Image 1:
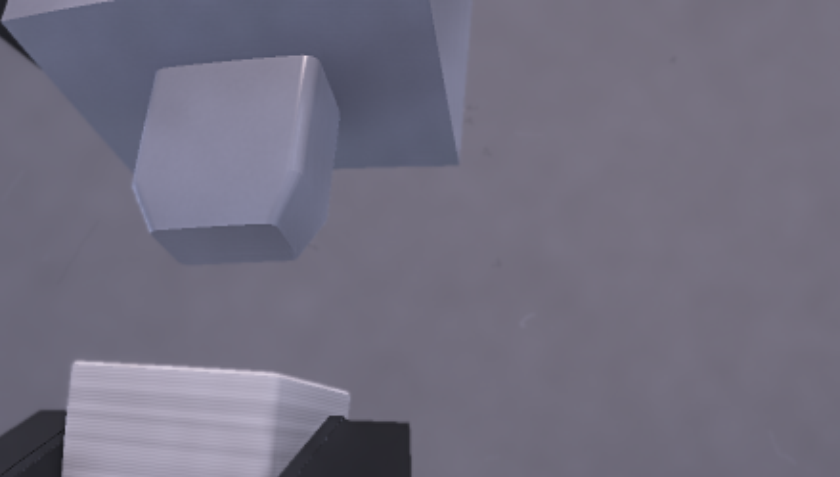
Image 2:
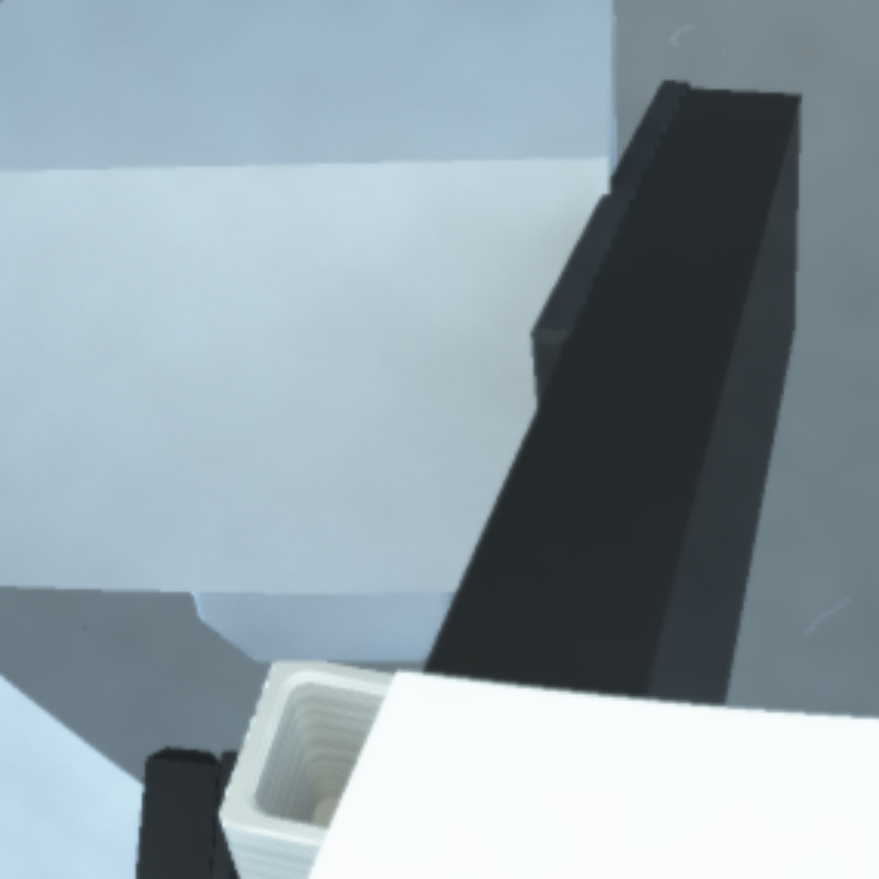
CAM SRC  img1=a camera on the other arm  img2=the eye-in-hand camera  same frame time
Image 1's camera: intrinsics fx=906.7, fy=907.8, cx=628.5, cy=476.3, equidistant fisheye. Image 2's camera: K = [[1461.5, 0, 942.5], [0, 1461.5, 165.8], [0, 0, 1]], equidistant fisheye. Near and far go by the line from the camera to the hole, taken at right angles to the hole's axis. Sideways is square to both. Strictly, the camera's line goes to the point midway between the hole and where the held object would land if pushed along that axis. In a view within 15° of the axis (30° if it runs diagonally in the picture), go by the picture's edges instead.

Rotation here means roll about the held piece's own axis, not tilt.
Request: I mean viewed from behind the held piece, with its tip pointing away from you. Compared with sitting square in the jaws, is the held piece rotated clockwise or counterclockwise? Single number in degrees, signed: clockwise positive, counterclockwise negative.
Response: -12
